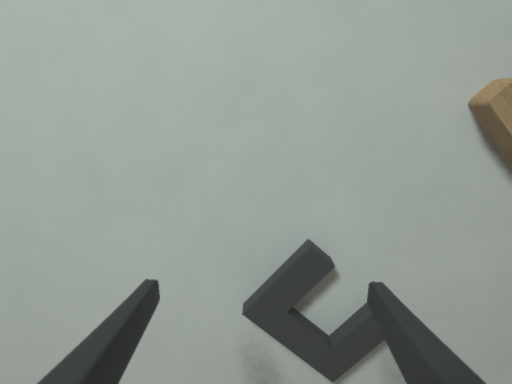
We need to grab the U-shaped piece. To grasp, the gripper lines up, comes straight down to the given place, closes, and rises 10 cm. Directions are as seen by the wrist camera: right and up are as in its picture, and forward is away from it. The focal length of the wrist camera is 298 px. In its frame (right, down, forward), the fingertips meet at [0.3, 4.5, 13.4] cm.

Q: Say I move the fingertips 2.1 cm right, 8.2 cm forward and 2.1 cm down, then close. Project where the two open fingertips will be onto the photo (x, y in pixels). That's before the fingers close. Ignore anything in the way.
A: [225, 282] and [354, 283]

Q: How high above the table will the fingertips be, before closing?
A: 0.3 cm

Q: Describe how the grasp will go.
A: It's held firmly, and lifts cleanly.

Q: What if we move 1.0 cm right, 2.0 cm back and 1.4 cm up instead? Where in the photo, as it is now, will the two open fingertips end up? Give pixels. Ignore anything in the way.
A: [168, 269] and [414, 272]

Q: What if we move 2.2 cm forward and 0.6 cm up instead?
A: [172, 265] and [352, 266]
